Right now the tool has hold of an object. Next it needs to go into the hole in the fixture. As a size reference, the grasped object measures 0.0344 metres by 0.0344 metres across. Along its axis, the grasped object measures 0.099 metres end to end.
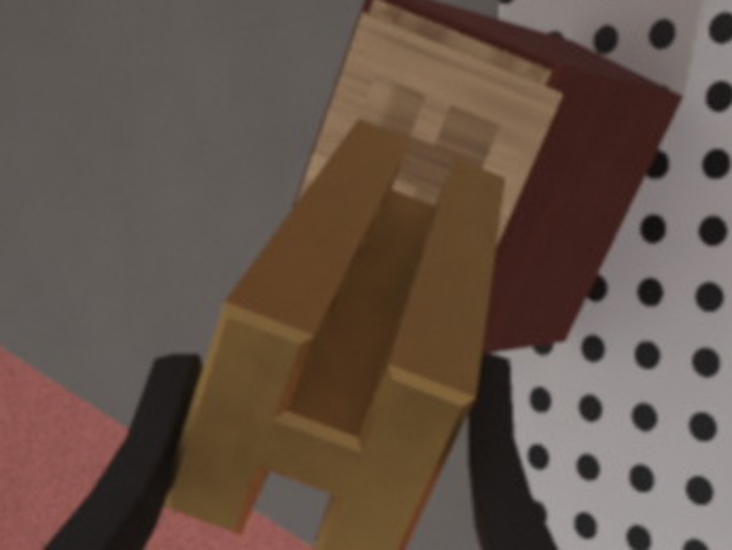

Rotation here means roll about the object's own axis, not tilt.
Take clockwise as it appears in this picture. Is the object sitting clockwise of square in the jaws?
Yes
